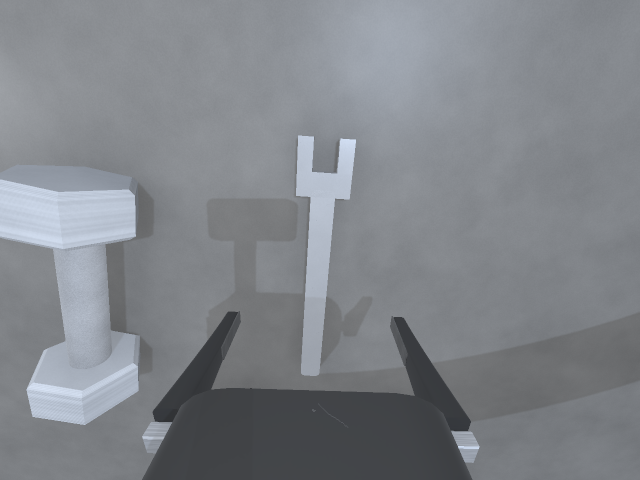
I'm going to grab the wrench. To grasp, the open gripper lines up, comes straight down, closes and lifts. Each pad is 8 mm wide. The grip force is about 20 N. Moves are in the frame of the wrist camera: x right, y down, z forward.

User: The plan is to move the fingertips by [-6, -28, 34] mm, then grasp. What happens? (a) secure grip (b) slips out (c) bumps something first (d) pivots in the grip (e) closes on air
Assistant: a
